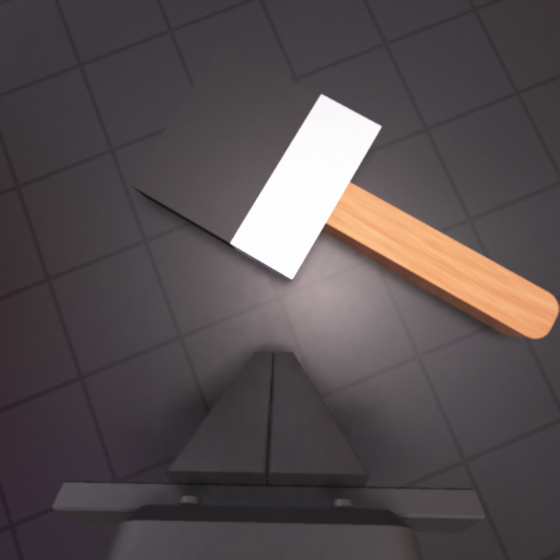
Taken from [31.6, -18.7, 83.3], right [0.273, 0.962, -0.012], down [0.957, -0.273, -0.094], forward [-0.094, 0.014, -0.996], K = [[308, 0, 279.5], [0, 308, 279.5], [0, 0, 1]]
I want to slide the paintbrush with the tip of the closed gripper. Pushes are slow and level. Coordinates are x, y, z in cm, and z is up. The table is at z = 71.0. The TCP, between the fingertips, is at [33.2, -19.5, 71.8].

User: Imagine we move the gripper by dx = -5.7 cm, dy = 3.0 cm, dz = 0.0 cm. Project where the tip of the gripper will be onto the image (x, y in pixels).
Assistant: [309, 191]

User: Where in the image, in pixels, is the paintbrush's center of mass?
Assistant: [311, 194]

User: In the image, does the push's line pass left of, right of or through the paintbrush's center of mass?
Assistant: Through it

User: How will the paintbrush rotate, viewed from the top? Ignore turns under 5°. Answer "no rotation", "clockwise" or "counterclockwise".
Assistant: no rotation

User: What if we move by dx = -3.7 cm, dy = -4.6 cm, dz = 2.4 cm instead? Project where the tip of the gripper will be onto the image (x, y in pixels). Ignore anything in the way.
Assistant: [91, 291]
